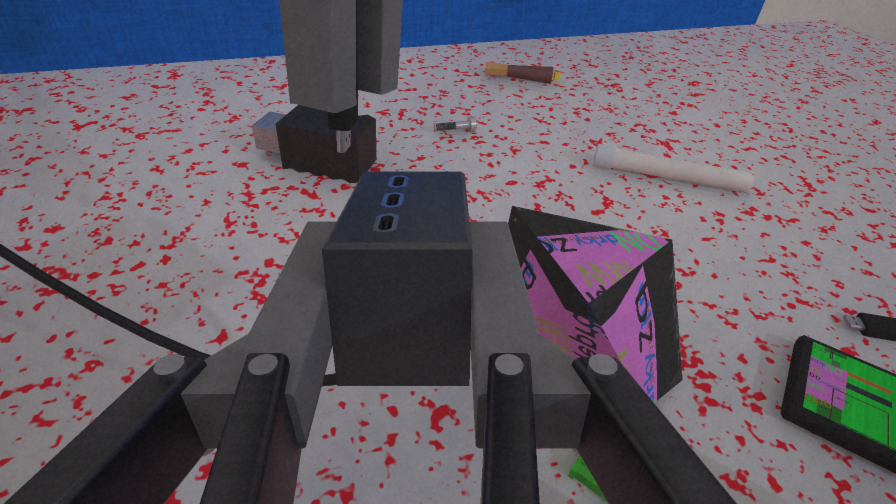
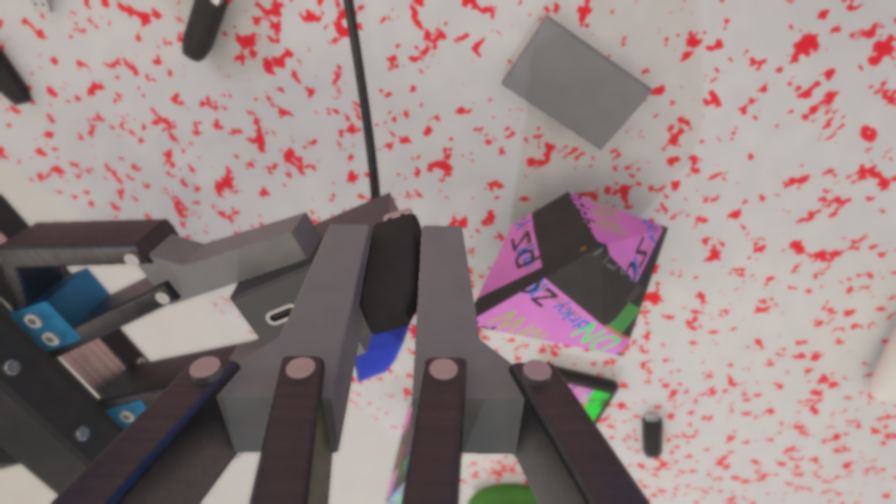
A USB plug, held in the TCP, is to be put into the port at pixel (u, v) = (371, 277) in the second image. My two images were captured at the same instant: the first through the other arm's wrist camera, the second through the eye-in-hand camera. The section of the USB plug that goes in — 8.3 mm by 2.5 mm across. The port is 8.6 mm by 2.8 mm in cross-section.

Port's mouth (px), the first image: [398, 181]
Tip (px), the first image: [344, 148]
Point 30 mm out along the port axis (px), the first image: [393, 61]
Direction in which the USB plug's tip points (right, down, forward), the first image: [-0.08, 0.87, 0.49]
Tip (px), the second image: [398, 214]
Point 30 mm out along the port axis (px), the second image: [366, 337]
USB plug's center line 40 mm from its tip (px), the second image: [389, 306]
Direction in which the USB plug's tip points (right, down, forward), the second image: [-0.04, -0.54, 0.84]
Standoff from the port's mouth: 4.9 mm
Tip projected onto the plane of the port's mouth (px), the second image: [398, 207]
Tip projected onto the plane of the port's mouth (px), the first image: [345, 165]
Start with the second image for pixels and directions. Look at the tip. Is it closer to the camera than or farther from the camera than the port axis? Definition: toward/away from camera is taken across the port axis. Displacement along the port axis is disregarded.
Closer
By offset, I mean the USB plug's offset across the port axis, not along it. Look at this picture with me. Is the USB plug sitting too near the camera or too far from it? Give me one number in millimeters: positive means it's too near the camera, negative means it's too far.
+23.0 mm
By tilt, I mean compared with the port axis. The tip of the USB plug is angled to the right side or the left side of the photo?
It is angled to the right side.
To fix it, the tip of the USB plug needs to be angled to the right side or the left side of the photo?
It needs to be angled to the left side.
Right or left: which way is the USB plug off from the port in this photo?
It's off to the right.
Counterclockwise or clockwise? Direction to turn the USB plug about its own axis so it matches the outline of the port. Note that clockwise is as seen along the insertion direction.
Counterclockwise
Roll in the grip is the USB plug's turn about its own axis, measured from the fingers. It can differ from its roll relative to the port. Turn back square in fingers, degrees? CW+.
+19.4°
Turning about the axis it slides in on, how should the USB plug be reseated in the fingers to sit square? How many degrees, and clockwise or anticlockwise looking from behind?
19.4 degrees clockwise
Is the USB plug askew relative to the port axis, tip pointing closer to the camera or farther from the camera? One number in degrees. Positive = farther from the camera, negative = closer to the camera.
-6.3
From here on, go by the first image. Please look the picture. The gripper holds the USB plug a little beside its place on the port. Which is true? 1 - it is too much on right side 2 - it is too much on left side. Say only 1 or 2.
2
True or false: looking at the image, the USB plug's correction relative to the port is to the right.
True
